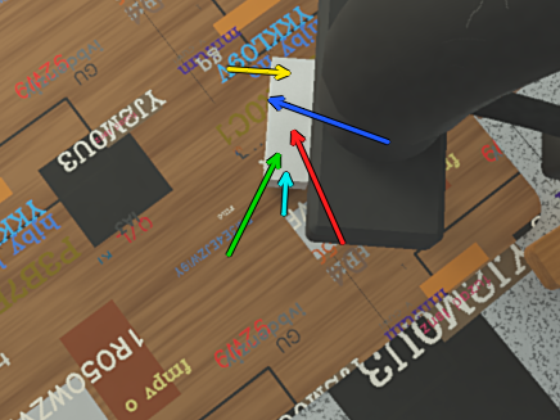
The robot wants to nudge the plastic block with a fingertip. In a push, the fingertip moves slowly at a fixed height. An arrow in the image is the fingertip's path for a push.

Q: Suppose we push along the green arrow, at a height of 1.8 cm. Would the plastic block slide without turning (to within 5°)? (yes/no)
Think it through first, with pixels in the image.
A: The push goes from [228, 254] to [278, 155].
In the image, it goes mostly up.
The center of mass is at [289, 123].
The push's line passes through the center of mass.
Pushing up, through the center of mass, slides it with almost no turn.
Answer: yes
